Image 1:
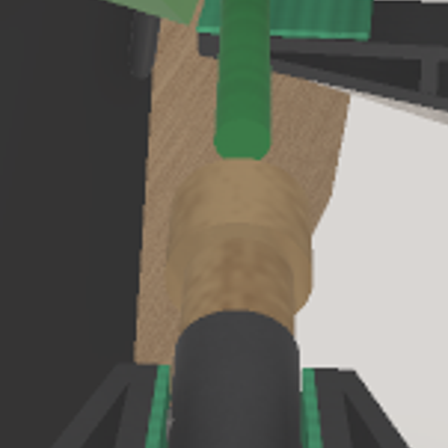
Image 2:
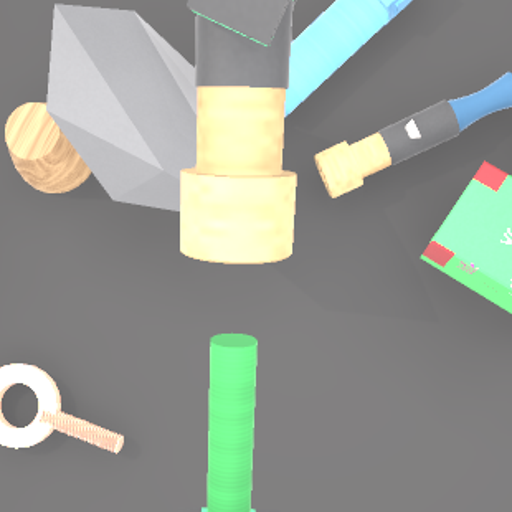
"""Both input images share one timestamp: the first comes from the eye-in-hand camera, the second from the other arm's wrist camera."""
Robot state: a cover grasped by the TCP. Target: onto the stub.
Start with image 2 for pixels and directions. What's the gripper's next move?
It's lined up and straight, so slide it straight on.
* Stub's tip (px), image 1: [242, 142]
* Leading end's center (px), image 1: [240, 212]
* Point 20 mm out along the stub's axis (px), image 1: [239, 274]
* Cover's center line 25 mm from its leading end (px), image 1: [235, 410]
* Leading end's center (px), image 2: [235, 252]
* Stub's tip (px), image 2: [233, 340]
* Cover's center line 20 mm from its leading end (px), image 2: [242, 77]
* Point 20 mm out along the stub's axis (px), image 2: [238, 178]
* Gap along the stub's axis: 11.2 mm
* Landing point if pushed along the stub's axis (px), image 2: [233, 340]
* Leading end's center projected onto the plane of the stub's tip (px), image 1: [242, 142]
